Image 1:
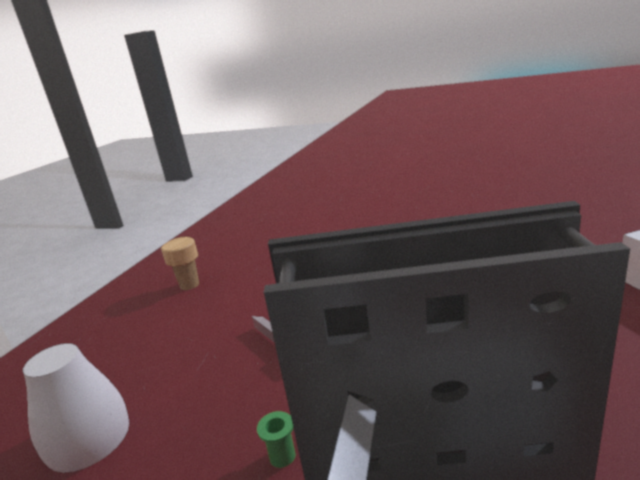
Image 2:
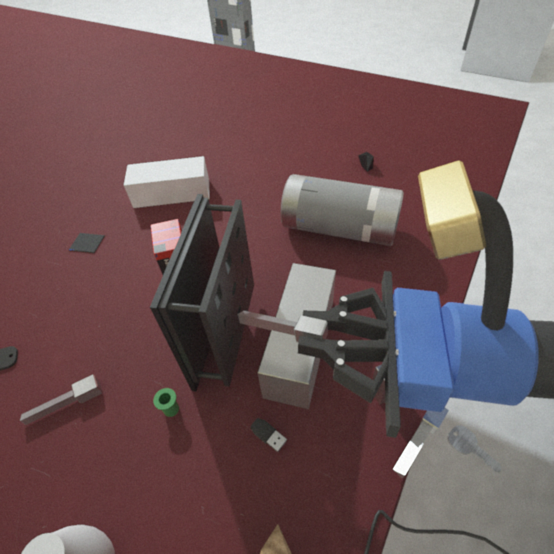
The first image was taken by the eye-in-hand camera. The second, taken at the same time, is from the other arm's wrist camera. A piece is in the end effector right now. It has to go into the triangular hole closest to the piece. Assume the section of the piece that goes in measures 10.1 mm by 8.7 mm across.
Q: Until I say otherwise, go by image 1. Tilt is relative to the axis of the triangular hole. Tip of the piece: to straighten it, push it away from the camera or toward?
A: Toward

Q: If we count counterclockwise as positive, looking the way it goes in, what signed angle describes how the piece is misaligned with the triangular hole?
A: -7.9°

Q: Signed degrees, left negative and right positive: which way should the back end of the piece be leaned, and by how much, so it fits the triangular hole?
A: +11.5°

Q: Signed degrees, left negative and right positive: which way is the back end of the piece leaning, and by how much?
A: -11.5°

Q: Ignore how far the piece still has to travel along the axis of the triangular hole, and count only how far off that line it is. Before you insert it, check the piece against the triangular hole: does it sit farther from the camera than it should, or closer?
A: Closer

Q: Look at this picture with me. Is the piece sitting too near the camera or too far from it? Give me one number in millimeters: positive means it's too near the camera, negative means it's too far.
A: +9.6 mm

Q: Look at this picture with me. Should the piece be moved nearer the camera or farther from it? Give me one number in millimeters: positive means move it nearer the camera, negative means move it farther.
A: -9.6 mm
